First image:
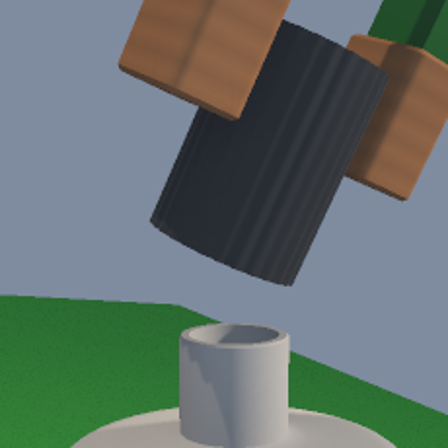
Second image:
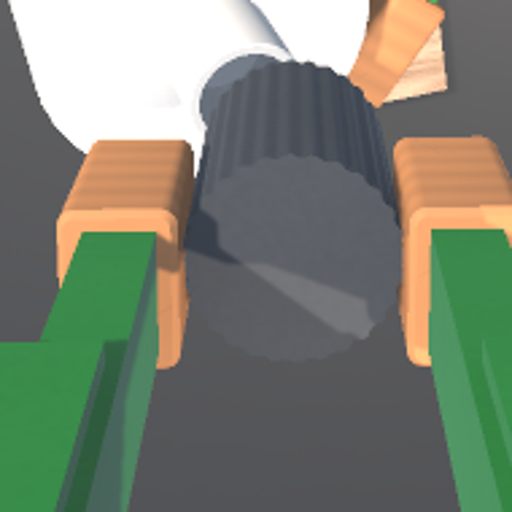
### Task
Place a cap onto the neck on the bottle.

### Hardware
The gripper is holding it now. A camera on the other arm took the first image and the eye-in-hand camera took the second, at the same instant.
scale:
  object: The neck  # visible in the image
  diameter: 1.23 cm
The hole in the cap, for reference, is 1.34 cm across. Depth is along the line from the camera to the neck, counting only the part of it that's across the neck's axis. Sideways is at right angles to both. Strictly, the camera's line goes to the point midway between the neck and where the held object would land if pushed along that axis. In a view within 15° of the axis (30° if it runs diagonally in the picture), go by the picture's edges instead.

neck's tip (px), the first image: (234, 333)
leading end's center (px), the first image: (221, 252)
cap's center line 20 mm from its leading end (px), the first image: (299, 78)
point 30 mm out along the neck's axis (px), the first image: (234, 54)
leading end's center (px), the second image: (293, 145)
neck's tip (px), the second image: (247, 97)
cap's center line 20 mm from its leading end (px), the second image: (293, 239)
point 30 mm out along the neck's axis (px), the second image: (362, 292)
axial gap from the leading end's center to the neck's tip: 9.3 mm
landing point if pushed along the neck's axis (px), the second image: (262, 95)
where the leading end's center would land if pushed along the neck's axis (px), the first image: (221, 335)

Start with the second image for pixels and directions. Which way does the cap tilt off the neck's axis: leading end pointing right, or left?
right

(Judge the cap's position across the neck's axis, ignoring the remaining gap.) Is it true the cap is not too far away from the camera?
No

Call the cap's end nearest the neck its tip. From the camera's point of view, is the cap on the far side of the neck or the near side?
The far side

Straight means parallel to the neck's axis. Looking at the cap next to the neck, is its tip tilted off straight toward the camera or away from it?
Its tip is tilted off away from the camera.

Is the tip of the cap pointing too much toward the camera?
No
